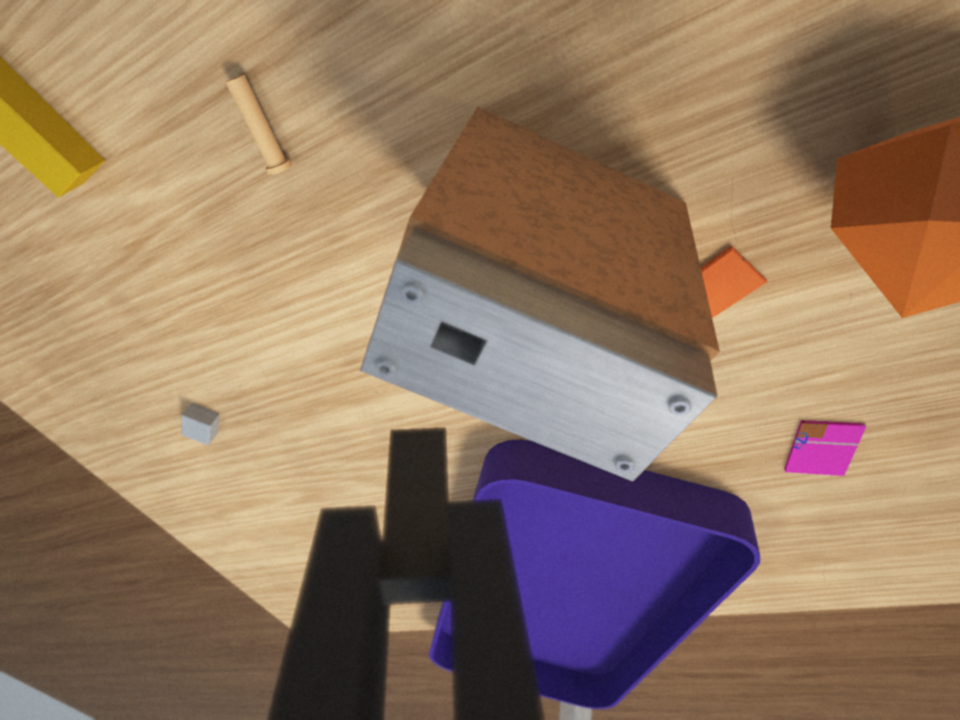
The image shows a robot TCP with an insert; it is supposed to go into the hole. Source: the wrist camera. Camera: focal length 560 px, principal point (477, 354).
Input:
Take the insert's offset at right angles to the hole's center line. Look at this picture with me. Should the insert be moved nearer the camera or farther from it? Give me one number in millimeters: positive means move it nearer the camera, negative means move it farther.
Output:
+0.8 mm

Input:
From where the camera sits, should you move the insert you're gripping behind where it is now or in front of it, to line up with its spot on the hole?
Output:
In front

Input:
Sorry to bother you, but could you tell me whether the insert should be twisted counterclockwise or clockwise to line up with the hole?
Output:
Clockwise

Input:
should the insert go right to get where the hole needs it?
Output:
yes

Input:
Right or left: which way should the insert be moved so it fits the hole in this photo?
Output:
right

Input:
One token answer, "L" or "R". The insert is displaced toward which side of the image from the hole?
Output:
L

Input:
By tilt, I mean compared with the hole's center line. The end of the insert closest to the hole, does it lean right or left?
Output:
It leans left.

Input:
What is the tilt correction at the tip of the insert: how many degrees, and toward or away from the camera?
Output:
4° toward the camera

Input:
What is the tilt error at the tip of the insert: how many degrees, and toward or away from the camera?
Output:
4° away from the camera

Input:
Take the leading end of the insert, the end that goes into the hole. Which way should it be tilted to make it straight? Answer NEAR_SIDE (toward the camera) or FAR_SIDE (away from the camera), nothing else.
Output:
NEAR_SIDE
